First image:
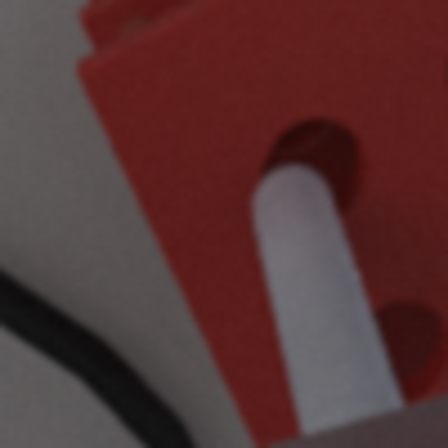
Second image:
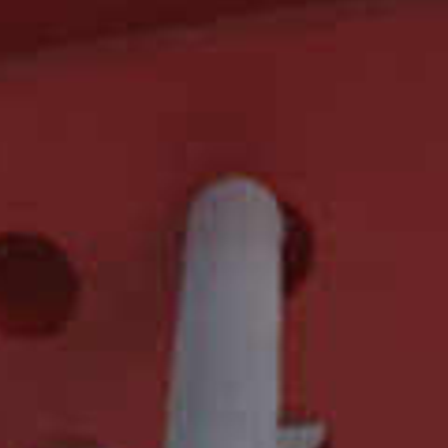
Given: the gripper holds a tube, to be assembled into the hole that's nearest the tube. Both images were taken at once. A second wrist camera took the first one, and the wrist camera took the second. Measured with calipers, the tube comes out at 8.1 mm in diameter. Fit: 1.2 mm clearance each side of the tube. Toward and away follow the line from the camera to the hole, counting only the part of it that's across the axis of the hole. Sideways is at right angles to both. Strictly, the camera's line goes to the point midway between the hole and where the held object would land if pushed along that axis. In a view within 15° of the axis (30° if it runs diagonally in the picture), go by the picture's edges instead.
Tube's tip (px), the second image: (235, 219)
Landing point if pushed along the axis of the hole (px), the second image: (235, 217)
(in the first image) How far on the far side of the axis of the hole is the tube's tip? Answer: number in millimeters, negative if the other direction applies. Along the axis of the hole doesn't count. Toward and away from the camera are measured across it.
+1.7
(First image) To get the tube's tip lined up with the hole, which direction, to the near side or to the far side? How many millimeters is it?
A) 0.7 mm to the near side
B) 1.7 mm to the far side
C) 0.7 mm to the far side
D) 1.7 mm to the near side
D
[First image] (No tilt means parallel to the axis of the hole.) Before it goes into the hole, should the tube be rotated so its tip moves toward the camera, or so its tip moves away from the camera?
It should be rotated so its tip moves away from the camera.
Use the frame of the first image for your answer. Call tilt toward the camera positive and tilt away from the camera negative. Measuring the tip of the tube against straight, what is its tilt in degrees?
+3.0°
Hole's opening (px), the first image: (315, 171)
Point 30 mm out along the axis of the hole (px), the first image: (361, 287)
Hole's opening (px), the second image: (254, 254)
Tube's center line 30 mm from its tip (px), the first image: (330, 343)
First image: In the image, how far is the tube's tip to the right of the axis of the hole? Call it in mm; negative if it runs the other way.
-3.5
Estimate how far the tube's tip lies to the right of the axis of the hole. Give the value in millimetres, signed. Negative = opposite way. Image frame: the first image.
-3.5
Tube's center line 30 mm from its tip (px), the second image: (222, 421)
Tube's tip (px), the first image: (290, 201)
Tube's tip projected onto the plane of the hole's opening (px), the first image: (289, 200)
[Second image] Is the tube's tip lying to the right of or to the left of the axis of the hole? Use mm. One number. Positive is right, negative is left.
-1.6
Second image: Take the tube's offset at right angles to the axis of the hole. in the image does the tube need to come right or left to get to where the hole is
right
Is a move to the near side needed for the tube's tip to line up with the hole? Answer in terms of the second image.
No
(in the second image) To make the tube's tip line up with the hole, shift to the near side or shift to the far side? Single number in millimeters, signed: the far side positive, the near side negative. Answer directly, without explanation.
+3.6
